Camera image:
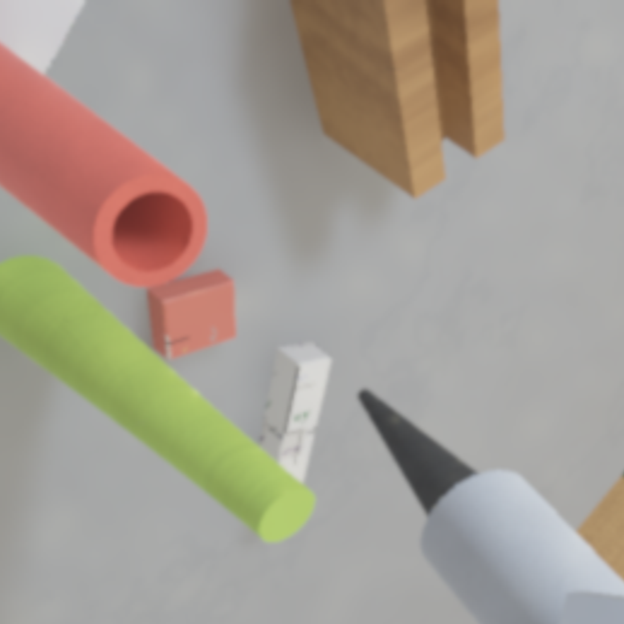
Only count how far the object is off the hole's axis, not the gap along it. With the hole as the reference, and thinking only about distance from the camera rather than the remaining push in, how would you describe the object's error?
Closer to the camera than the target
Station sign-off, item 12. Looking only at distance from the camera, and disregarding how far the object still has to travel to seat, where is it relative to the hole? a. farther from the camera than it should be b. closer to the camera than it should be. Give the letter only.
b
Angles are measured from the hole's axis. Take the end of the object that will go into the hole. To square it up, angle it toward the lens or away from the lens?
Toward the lens
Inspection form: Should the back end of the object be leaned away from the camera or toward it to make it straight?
The back end should be leaned 16° away from the camera.
